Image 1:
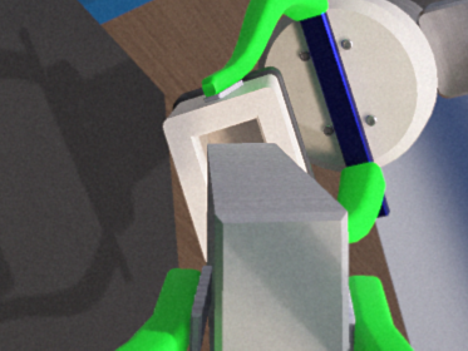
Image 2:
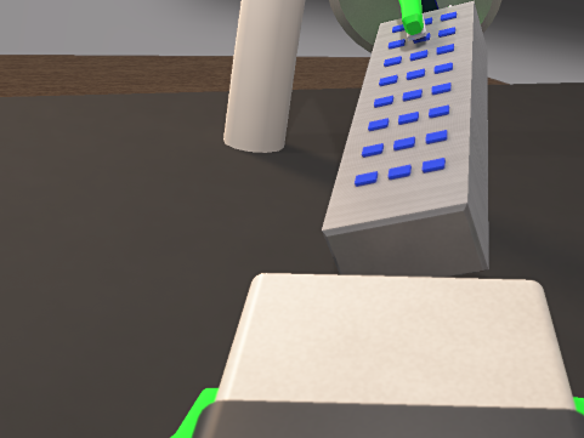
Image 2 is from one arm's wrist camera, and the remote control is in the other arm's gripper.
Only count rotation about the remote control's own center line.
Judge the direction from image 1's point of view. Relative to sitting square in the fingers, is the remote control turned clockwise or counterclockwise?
counterclockwise
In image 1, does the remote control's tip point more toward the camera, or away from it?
away
